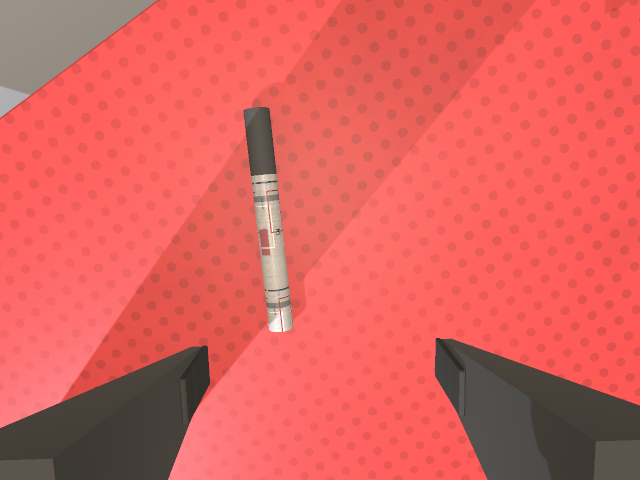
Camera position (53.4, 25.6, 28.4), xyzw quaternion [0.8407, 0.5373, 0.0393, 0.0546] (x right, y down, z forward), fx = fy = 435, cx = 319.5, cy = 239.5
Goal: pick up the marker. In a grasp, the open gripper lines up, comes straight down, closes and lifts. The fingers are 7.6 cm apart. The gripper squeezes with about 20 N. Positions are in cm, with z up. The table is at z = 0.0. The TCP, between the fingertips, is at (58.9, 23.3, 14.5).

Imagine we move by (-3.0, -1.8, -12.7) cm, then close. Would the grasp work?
No

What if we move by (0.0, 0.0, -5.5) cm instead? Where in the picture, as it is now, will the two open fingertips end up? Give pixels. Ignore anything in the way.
(238, 314) and (402, 309)

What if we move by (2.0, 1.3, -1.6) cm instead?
(275, 378) and (476, 372)

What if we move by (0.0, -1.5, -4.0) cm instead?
(199, 339) and (377, 334)

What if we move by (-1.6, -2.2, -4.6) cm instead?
(174, 307) and (347, 302)
